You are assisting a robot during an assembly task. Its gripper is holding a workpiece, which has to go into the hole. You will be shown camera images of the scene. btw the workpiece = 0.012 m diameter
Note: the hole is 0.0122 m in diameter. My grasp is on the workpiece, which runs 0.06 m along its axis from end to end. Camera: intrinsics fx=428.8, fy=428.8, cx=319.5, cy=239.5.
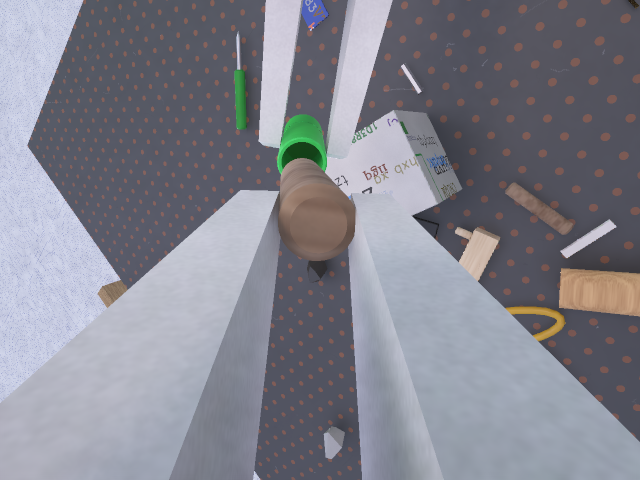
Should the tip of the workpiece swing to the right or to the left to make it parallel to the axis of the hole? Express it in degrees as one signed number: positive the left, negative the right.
-3
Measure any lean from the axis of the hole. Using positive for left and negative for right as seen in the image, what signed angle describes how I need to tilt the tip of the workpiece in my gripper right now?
-3°
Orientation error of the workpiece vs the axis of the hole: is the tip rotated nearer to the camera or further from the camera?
further
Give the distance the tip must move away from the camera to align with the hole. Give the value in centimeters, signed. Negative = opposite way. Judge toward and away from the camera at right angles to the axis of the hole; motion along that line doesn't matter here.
-0.30
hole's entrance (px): (302, 162)
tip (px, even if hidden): (301, 179)
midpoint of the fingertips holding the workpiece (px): (314, 214)
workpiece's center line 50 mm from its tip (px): (314, 212)
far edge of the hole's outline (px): (301, 182)
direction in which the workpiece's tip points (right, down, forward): [-0.08, -0.25, 0.96]
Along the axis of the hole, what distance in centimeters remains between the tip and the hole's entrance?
Can't tell exactly when looking along the axis: probably 0.00 to 1.00 cm. A side view would help.
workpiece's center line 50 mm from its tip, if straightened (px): (299, 261)
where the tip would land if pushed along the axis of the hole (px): (302, 172)
